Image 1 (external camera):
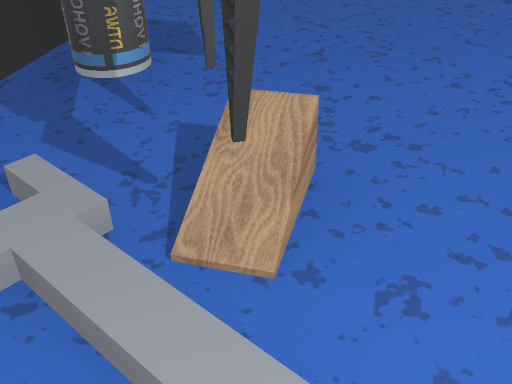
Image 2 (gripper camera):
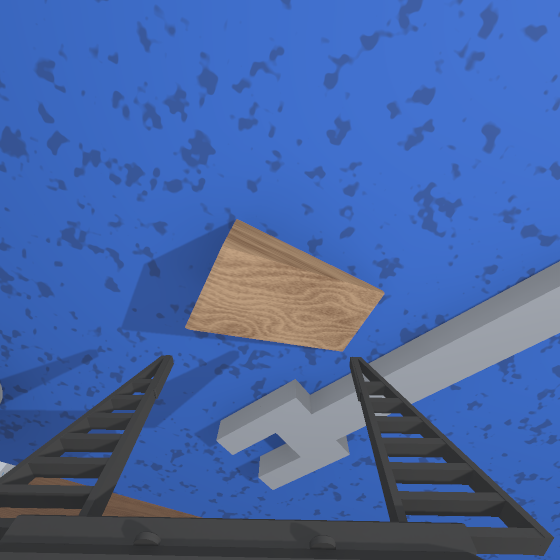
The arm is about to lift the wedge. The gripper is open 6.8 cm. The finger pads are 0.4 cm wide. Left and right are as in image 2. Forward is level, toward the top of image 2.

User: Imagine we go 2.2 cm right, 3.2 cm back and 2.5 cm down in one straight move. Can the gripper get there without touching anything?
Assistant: Yes.
